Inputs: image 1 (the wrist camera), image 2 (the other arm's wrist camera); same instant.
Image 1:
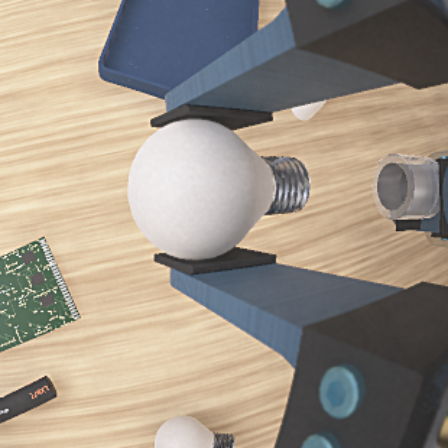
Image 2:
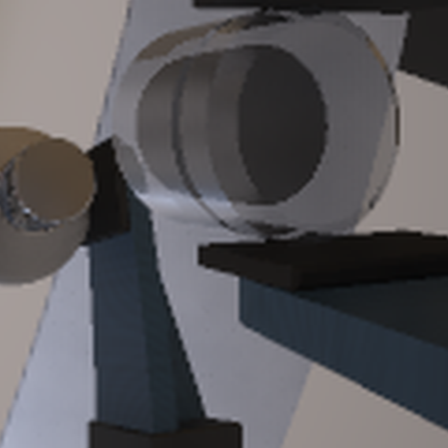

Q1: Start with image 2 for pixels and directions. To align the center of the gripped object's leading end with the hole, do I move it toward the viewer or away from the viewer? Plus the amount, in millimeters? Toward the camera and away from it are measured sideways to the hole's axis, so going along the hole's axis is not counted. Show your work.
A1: Image 2: leading end at (55,179), hole at (198,126)
Image 1: leading end at (292,184), hole at (391,186)
Let g be the gap along the axis, d the offset away from image 2's camera, and s the offset downward in image 2
s ≈ 7.7 mm
In image 2 it looks 22.5 mm out along the axis: 0.45 g - 0.89 d + 0.07 s = 22.5
In image 1 it looks 26.8 mm out along the axis: 0.64 g - 0.11 d - 0.76 s = 26.8
Solving: g = 51.2 mm, d = 1.2 mm
Answer: toward, 1.2 mm
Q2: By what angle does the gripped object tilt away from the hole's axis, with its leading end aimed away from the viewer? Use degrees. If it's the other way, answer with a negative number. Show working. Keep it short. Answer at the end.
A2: Leading end at (55,179)
30 mm back along its center line: (13,204)
If it were straight, that would be at (4,172)
The difference has a component of 10.5 px away from the viewer
At about 5.18 px/mm, that's 10.5 / 5.18 = 2.0 mm
Its rear end leans asin(2.0 / 30) = 4° that way, so its leading end points toward the viewer
Answer: -4
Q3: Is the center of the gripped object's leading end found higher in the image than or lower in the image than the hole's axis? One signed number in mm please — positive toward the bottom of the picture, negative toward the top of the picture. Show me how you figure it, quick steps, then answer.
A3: Leading end at (55,179), hole at (198,126)
Gap along the axis ≈ 51.1 mm
Pushed straight in, it lands at (203,199)
Its miss has a component of 73.0 px toward the bottom of the picture
Scale that way ≈ 9.47 px/mm
Offset = 73.0 / 9.47 = 7.7 mm
Answer: 7.7
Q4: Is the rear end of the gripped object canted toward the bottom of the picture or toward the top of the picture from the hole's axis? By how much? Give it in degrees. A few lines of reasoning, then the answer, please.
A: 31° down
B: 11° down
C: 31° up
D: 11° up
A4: Leading end at (55,179)
30 mm back along its center line: (13,204)
If it were straight, that would be at (4,172)
The difference has a component of 31.6 px toward the bottom of the picture
At about 5.45 px/mm, that's 31.6 / 5.45 = 5.8 mm
Its rear end leans asin(5.8 / 30) = 11° that way, so its leading end points toward the top of the picture
Answer: B
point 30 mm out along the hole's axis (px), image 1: (332,185)
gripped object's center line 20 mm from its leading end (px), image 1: (235,187)
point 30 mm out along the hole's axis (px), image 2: (99,128)
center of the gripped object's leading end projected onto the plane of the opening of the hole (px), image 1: (408,187)
